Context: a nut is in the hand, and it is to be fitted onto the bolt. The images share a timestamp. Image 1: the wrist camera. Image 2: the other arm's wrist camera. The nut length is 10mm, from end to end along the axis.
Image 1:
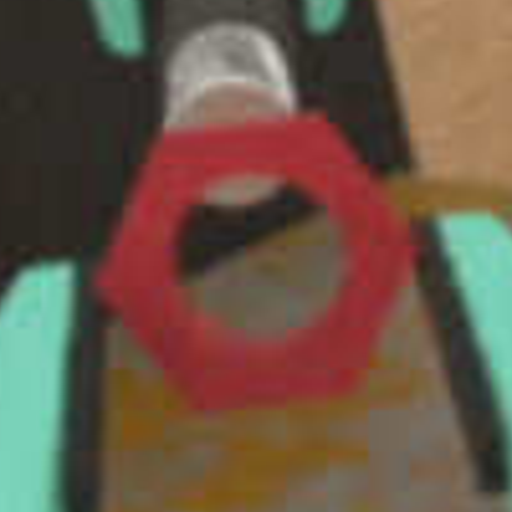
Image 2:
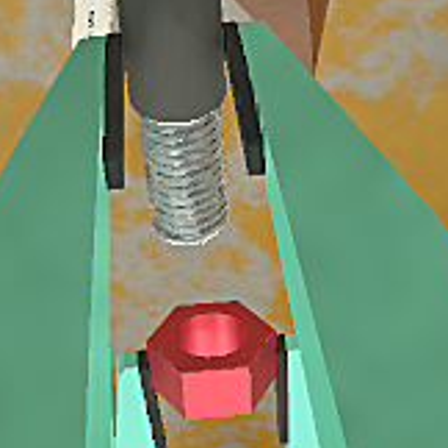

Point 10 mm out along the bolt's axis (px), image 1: (233, 174)
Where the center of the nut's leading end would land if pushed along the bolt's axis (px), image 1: (251, 153)

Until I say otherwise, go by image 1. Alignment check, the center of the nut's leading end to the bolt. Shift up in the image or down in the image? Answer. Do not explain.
Up

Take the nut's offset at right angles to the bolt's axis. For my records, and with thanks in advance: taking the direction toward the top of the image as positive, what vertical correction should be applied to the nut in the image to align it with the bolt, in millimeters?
+0.9 mm
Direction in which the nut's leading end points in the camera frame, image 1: [-0.04, -0.17, 0.99]
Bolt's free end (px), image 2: (190, 219)
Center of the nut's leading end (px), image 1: (260, 253)
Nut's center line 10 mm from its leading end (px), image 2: (214, 379)
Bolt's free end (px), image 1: (232, 143)
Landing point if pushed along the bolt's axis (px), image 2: (199, 213)
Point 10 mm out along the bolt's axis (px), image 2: (194, 265)

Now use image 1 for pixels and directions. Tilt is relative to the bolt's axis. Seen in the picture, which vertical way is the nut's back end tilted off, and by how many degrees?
Up, 12°

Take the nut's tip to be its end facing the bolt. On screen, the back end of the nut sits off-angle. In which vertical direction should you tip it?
Down
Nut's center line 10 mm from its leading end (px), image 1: (255, 266)
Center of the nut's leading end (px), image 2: (211, 334)

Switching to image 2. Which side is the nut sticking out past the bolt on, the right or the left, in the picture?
right
